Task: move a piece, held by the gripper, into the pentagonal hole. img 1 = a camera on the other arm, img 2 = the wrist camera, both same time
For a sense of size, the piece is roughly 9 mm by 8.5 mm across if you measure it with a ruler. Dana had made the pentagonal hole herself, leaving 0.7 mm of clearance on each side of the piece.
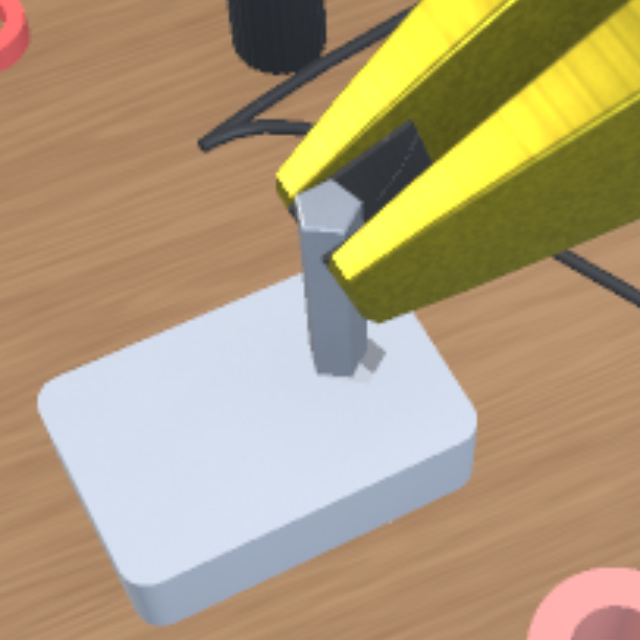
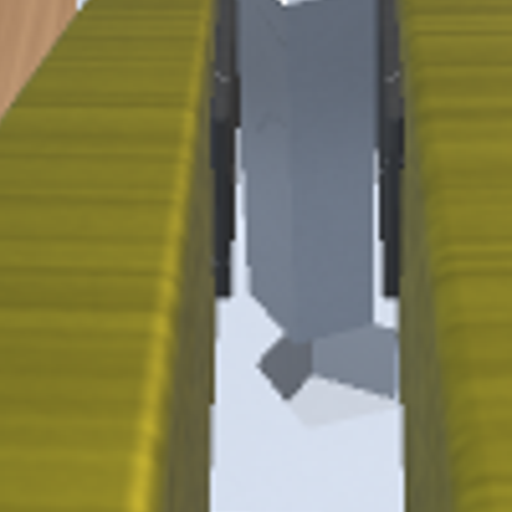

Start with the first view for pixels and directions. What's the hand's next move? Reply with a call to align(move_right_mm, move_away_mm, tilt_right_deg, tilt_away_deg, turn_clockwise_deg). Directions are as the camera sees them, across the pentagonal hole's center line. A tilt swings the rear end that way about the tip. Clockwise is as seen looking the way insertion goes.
align(2.3, 2.6, 0, 1, 2)

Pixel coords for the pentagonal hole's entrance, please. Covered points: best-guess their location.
(352, 357)

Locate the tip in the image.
(337, 355)

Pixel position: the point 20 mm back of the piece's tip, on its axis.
(332, 280)

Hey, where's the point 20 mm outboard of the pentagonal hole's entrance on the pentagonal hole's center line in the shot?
(348, 281)

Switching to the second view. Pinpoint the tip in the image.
(316, 294)

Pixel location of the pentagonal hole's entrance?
(334, 366)

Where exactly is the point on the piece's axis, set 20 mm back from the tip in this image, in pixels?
(313, 119)

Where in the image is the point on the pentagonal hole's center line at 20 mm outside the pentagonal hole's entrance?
(337, 204)

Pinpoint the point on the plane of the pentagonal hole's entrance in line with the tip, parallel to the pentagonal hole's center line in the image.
(316, 329)

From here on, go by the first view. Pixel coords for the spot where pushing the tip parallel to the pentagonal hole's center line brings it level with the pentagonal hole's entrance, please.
(338, 371)
